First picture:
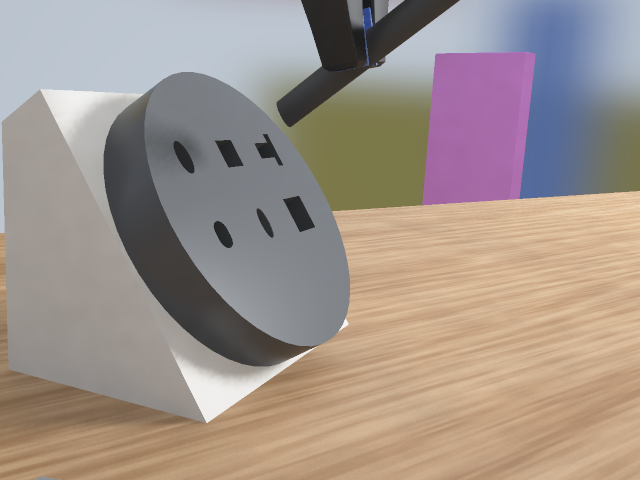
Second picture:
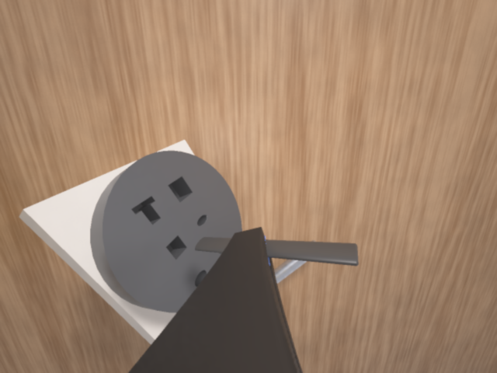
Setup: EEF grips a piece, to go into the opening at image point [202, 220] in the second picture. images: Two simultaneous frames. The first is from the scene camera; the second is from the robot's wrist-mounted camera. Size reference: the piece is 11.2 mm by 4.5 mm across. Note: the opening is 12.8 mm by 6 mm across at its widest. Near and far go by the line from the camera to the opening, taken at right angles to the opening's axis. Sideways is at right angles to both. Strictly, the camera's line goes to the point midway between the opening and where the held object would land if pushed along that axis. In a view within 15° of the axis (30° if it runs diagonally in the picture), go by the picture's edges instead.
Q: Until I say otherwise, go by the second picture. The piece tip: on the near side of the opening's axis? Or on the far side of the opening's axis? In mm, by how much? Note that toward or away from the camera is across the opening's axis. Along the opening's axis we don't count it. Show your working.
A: The second picture: tip at (200, 243), opening at (202, 220)
The first picture: tip at (282, 115), opening at (265, 222)
Let g be the gap along the axis, d the offset away from the second picture's camera, and s the offset downward in the second picture
s ≈ 15.3 mm
In the second picture it looks -4.3 mm out along the axis: 0.65 g + 0.76 d - 0.06 s = -4.3
In the first picture it looks 26.3 mm out along the axis: 0.88 g - 0.3 d - 0.38 s = 26.3
Solving: g = 27.1 mm, d = -27.6 mm
Answer: Near side, 27.6 mm

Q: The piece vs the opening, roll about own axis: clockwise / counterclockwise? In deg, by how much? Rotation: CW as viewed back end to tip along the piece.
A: Clockwise, 3°

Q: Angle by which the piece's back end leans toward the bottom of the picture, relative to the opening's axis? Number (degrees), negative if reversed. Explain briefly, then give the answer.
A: Tip at (200, 243)
50 mm back along its center line: (277, 248)
If it were straight, that would be at (271, 232)
The difference has a component of 17.9 px toward the bottom of the picture
At about 2.25 px/mm, that's 17.9 / 2.25 = 8.0 mm
Its back end leans asin(8.0 / 50) = 9° that way, so its tip points toward the top of the picture
Answer: 9

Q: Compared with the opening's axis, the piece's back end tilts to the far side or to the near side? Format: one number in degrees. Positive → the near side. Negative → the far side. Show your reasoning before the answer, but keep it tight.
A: Tip at (200, 243)
50 mm back along its center line: (277, 248)
If it were straight, that would be at (271, 232)
The difference has a component of 4.5 px to the far side
At about 1.1 px/mm, that's 4.5 / 1.1 = 4.1 mm
Its back end leans asin(4.1 / 50) = 5° that way, so its tip points to the near side
Answer: -5
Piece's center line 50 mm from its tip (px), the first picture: (382, 37)
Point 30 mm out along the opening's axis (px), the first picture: (326, 186)
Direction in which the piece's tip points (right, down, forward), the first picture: [-0.70, 0.41, 0.58]
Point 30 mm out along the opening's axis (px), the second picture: (229, 213)
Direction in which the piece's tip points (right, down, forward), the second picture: [-0.85, 0.10, 0.51]
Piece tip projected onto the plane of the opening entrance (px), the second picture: (174, 247)
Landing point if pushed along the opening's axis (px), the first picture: (229, 150)
